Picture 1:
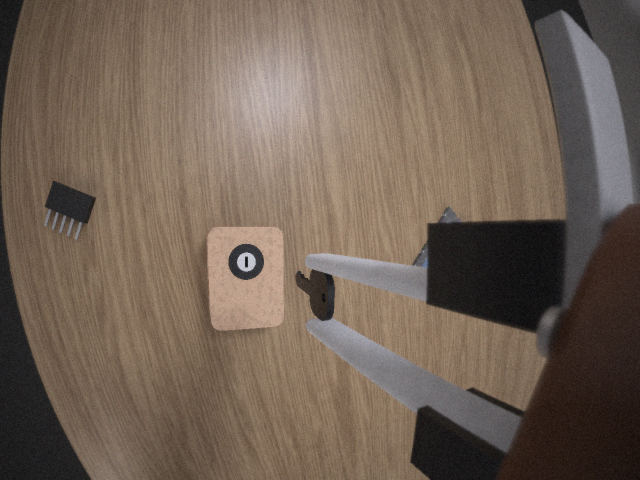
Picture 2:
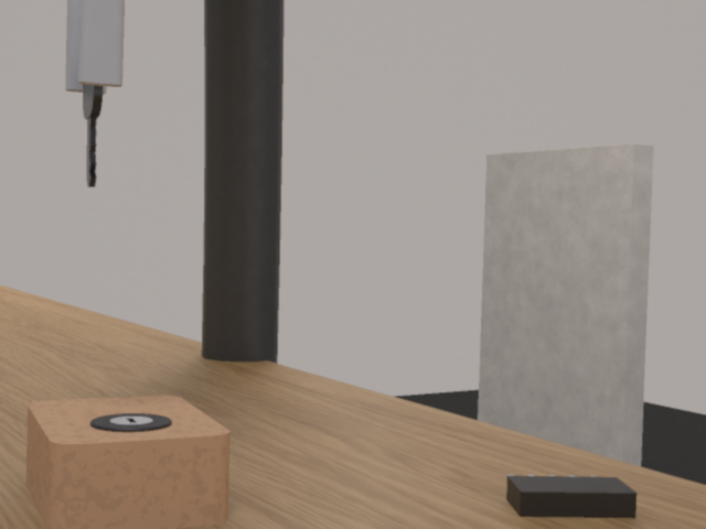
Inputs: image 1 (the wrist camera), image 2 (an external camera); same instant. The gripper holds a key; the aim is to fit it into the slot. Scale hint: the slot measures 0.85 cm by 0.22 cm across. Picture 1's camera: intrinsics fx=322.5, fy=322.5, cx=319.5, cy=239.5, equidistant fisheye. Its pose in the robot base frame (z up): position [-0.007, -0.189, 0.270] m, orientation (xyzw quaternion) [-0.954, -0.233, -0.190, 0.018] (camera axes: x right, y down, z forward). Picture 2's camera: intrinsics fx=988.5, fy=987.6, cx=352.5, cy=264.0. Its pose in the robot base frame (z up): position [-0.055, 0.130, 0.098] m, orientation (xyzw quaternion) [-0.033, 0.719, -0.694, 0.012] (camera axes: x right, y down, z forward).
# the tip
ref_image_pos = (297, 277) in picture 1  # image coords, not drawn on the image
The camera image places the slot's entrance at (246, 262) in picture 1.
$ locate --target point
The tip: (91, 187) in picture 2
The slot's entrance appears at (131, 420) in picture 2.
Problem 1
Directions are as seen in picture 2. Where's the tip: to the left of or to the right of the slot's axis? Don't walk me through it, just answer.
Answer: left

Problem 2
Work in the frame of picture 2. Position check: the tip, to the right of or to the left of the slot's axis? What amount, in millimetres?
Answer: left, 14.6 mm

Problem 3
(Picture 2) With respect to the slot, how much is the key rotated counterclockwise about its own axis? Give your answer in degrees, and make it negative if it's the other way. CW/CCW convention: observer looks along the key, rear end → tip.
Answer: 0

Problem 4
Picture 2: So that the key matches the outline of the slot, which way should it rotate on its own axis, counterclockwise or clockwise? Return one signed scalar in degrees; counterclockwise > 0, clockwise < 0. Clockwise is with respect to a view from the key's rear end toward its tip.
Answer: 0
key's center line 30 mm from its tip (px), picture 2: (92, 96)
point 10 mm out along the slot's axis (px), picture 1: (248, 263)

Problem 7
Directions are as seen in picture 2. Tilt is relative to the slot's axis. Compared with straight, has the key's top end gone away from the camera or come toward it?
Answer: Away

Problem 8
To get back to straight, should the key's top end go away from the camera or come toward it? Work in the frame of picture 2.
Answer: Toward
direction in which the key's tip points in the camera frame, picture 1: [-0.37, -0.10, 0.92]
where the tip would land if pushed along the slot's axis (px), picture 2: (86, 423)
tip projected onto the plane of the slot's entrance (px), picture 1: (265, 260)

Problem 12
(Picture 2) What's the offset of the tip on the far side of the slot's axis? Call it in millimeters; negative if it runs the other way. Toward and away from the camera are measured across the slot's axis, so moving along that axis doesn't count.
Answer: -3.6

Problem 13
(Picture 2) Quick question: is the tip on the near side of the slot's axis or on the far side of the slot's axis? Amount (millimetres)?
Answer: near side, 3.6 mm
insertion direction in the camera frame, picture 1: [-0.37, -0.05, 0.93]
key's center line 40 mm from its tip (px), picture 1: (326, 297)
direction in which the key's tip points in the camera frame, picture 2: [-0.01, 1.00, -0.01]

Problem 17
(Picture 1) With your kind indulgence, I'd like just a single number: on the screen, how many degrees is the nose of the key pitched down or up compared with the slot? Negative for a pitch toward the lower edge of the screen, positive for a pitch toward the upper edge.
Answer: +3°

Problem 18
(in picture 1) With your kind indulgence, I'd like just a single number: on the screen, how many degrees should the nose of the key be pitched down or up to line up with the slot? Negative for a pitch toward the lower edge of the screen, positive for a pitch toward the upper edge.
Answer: -3°
